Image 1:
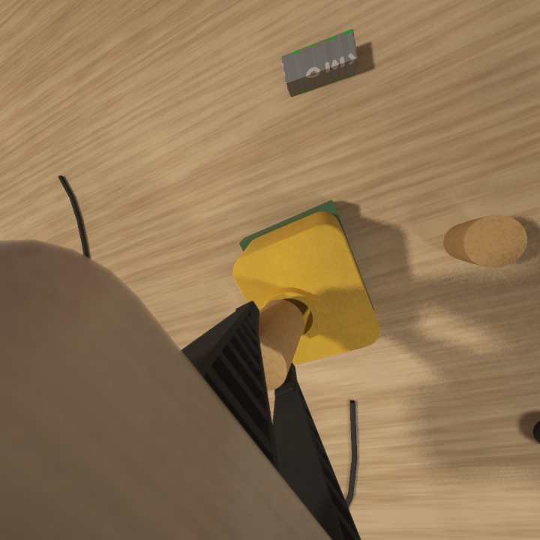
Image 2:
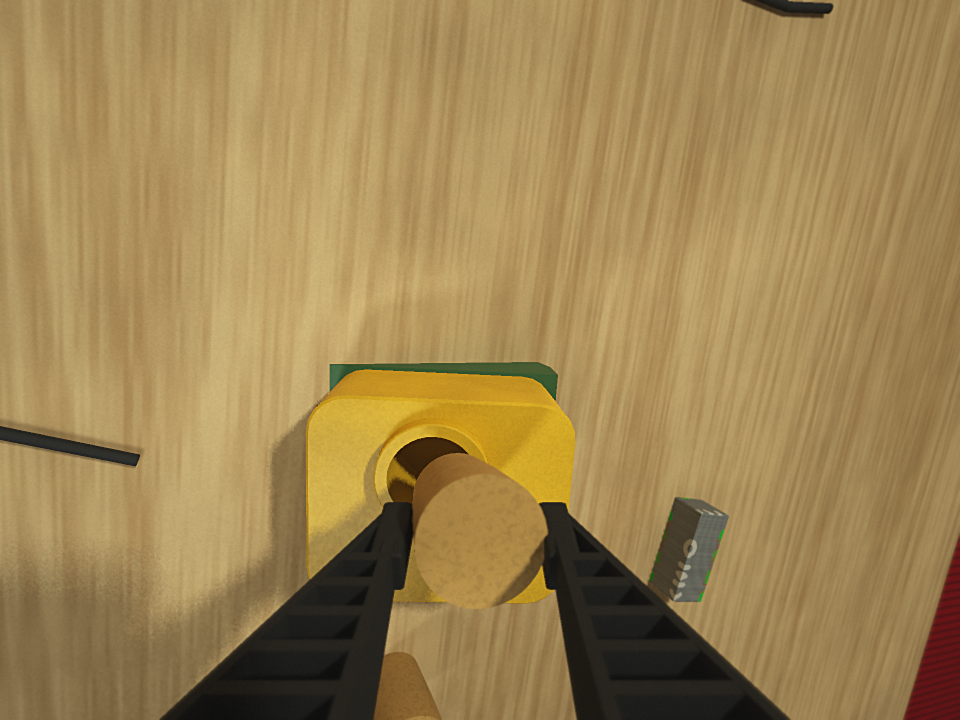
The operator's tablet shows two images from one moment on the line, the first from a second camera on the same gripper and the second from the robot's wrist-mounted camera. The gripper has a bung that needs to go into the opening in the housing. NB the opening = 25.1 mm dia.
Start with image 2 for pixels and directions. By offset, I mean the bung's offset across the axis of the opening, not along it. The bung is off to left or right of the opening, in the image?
Right

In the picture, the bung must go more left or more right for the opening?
More left

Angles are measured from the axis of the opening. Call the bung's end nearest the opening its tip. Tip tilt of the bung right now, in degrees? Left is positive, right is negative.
+7.4°

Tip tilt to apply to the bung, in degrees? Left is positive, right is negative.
-7.4°

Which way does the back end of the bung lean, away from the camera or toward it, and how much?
Toward the camera, 10.5 degrees.
